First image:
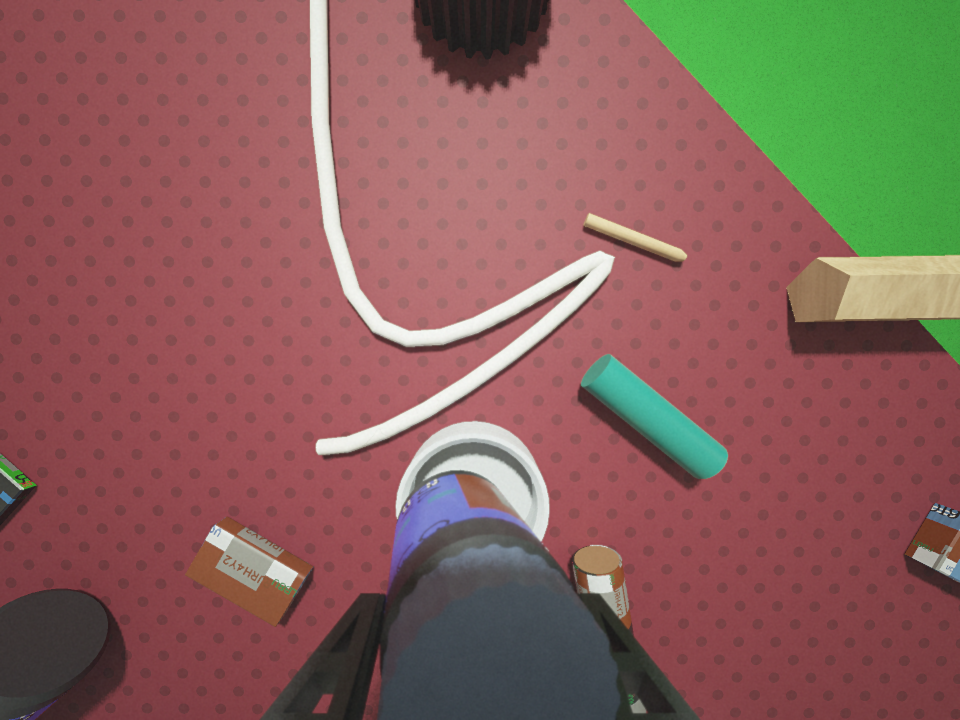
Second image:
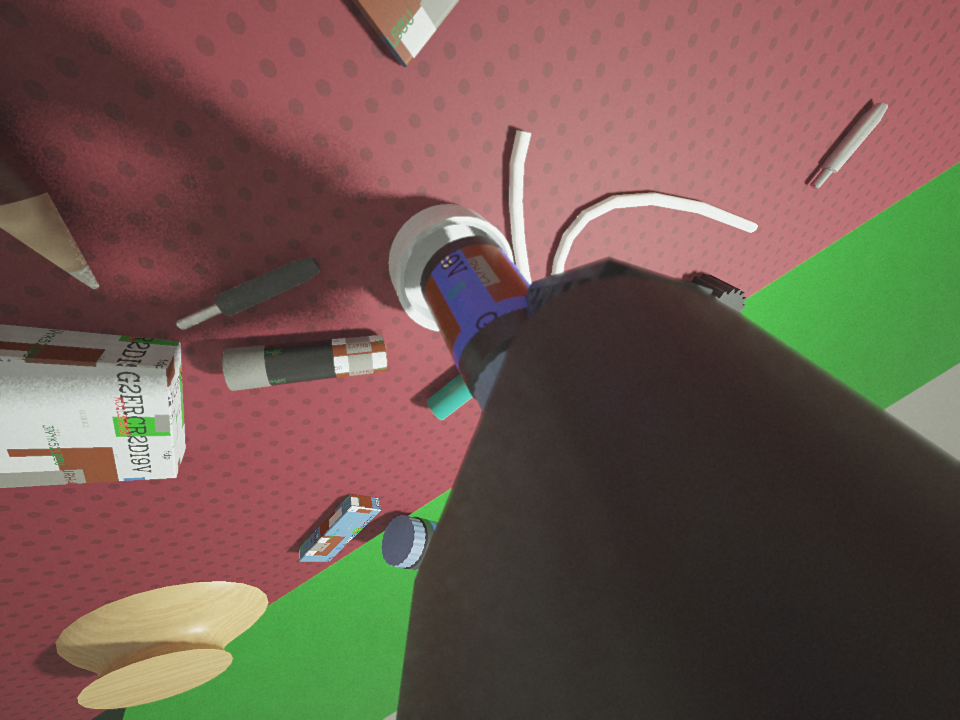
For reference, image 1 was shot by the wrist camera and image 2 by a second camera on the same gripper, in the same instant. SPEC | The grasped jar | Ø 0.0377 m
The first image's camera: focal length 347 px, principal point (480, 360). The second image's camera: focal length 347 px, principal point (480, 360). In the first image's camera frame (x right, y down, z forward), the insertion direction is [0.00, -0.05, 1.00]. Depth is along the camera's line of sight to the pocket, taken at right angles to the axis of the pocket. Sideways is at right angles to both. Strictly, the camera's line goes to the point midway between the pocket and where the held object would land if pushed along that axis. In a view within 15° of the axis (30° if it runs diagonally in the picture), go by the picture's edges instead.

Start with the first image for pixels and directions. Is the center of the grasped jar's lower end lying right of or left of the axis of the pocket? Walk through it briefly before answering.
Leading end at (454, 526), pocket at (472, 508)
Gap along the axis ≈ 7.8 mm
Pushed straight in, it lands at (456, 514)
Its miss has a component of 15.9 px left
Scale that way ≈ 2.85 px/mm
Offset = 15.9 / 2.85 = 5.6 mm
Answer: Left

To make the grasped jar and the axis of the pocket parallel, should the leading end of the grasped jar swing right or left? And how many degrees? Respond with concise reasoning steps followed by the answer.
Leading end at (454, 526)
50 mm back along its center line: (484, 634)
If it were straight, that would be at (434, 669)
The difference has a component of 46.4 px right
At about 5.37 px/mm, that's 46.4 / 5.37 = 8.6 mm
Its rear end leans asin(8.6 / 50) = 10° that way, so its leading end points left
Answer: 10° right

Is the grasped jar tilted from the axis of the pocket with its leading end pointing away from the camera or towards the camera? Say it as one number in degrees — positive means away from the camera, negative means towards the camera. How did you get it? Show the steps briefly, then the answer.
Leading end at (454, 526)
50 mm back along its center line: (484, 634)
If it were straight, that would be at (434, 669)
The difference has a component of 33.8 px towards the camera
At about 5.15 px/mm, that's 33.8 / 5.15 = 6.6 mm
Its rear end leans asin(6.6 / 50) = 8° that way, so its leading end points away from the camera
Answer: 8

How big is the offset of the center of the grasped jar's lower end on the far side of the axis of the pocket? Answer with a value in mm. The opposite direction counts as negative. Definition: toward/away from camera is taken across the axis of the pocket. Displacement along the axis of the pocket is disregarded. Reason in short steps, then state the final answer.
The first image: leading end at (454, 526), pocket at (472, 508)
The second image: leading end at (462, 274), pocket at (458, 280)
Let g be the gap along the axis, d the offset away from the first image's camera, and s the offset to the right in the first image
s ≈ -5.6 mm
In the first image it looks 5.6 mm out along the axis: 0.44 g + 0.9 d + 0.04 s = 5.6
In the second image it looks -0.6 mm out along the axis: 0.52 g - 0.69 d + 0.5 s = -0.6
Solving: g = 7.8 mm, d = 2.7 mm
Answer: 2.7
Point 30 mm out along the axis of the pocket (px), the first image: (470, 562)
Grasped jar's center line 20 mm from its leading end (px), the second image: (482, 306)
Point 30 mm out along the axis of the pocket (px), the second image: (482, 314)
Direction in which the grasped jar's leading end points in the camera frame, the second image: [-0.40, -0.73, 0.55]
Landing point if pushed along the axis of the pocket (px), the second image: (456, 266)
